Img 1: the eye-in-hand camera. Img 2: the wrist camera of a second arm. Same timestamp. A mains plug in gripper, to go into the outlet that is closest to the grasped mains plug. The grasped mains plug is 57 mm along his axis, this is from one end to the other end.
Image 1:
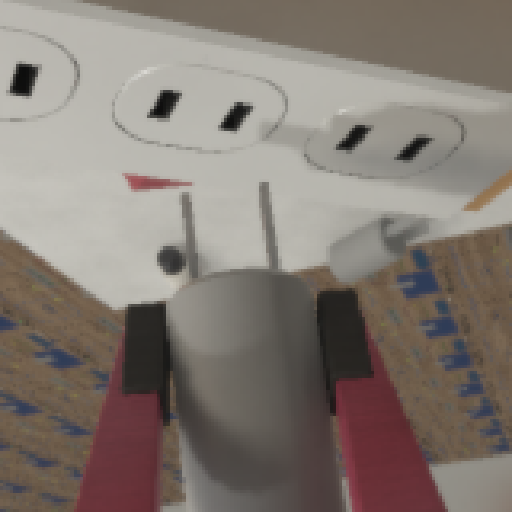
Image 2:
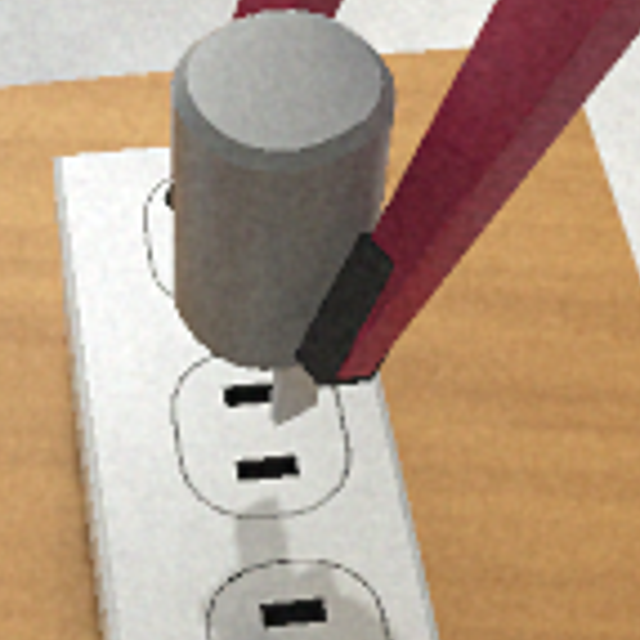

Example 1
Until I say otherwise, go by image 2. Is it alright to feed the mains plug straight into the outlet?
Not yet. Swing the mains plug's tail end 3° further from the camera, pivoting on its leading end. Roll it 24° clockwise, as seen from its tail end. Move the mains plug 0.6 mm to the left and 3.1 mm further from the camera. Then slide it straight in.
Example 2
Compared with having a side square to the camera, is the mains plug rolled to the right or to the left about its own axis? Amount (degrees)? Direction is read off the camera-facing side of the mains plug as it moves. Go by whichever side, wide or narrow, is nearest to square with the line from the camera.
right, 35°
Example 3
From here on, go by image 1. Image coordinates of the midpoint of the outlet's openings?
(200, 111)
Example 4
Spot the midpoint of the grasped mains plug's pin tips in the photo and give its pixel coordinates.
(224, 195)
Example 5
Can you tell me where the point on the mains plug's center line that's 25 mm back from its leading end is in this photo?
(243, 338)
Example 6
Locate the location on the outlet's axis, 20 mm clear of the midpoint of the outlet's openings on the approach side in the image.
(208, 217)
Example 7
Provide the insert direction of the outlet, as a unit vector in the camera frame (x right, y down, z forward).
[-0.08, -0.94, 0.32]
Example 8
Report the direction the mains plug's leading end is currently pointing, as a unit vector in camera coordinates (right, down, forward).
[-0.12, -0.95, 0.30]
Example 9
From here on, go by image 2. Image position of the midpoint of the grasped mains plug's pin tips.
(267, 379)
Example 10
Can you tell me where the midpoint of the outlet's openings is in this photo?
(260, 430)
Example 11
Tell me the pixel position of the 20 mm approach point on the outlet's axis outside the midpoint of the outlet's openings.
(264, 339)
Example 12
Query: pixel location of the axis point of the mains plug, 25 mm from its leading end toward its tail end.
(273, 261)
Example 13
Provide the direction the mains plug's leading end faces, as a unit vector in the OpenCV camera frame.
[-0.05, 0.51, 0.86]
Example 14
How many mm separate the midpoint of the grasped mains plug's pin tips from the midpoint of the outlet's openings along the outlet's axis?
15.6 mm
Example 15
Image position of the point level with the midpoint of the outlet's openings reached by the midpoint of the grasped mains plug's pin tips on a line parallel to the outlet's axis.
(264, 449)
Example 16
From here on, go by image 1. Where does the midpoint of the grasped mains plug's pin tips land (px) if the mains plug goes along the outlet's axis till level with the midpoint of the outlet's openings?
(218, 114)
